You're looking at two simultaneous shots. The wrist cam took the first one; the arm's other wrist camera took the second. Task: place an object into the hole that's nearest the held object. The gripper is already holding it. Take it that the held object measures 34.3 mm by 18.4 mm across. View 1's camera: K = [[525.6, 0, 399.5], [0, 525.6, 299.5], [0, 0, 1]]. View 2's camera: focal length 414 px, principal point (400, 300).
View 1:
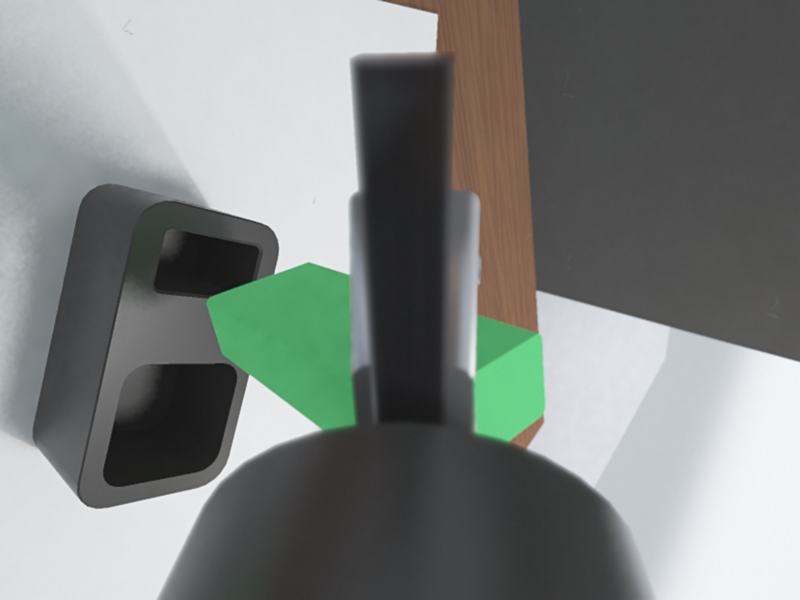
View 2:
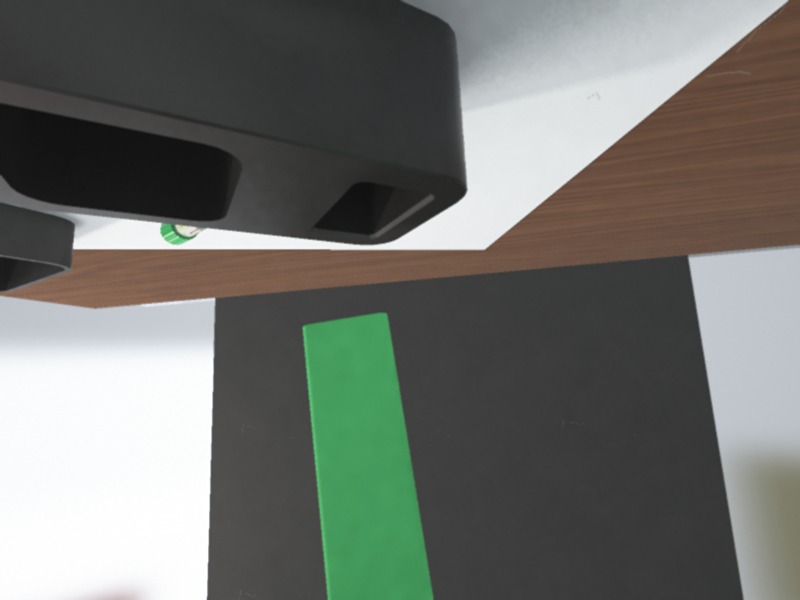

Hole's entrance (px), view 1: (212, 267)
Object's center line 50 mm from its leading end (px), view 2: (383, 561)
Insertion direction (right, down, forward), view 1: [-0.76, -0.26, 0.60]
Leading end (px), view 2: (353, 337)
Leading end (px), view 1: (269, 307)
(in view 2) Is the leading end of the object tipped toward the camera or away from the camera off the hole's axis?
Away
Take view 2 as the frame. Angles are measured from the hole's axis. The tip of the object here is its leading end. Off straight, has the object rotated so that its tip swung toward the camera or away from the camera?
Away from the camera
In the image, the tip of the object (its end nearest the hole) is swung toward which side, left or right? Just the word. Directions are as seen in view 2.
left
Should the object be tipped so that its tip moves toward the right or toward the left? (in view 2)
Its tip should move toward the right.
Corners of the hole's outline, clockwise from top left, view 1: (168, 228), (262, 247), (249, 300), (154, 290)
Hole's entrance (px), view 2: (367, 215)
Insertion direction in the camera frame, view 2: [-0.04, -0.99, 0.16]
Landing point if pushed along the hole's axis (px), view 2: (350, 213)
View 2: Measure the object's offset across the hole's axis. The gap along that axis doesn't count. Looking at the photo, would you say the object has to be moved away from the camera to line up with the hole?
Yes
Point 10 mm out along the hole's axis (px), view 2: (368, 251)
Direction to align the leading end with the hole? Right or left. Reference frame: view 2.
Right
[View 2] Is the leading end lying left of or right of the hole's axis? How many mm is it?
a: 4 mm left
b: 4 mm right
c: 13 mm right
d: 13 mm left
a
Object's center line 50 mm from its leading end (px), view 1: (367, 356)
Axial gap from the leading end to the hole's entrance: 33 mm
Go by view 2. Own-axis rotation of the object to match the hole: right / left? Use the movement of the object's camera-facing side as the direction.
Right
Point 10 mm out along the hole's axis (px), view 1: (229, 274)
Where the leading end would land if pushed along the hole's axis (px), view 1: (209, 280)
